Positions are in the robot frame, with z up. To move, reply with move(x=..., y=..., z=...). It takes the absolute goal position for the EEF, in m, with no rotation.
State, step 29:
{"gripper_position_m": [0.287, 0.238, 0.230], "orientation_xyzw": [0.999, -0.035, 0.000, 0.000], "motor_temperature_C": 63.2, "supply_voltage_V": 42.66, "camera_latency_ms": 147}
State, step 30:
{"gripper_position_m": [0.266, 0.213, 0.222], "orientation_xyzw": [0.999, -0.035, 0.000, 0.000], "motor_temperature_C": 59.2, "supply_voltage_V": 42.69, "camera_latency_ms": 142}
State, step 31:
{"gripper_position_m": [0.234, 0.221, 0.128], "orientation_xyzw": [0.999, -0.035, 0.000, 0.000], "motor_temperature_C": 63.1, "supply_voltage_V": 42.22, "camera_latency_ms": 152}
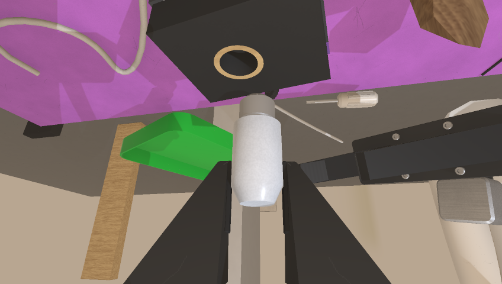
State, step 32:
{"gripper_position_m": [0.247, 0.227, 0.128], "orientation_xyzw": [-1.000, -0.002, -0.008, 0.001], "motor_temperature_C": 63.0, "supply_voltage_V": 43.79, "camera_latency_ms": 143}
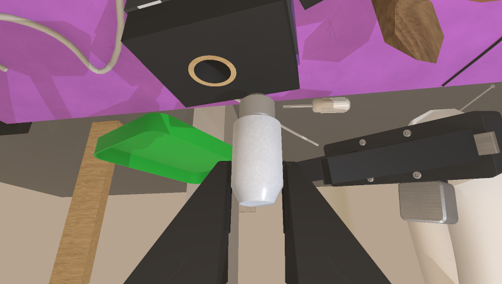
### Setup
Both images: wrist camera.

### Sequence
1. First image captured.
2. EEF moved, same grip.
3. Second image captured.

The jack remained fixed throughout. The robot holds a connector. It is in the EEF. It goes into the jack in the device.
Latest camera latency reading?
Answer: 143 ms

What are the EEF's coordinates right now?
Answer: [0.247, 0.227, 0.128]

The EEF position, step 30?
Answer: [0.266, 0.213, 0.222]
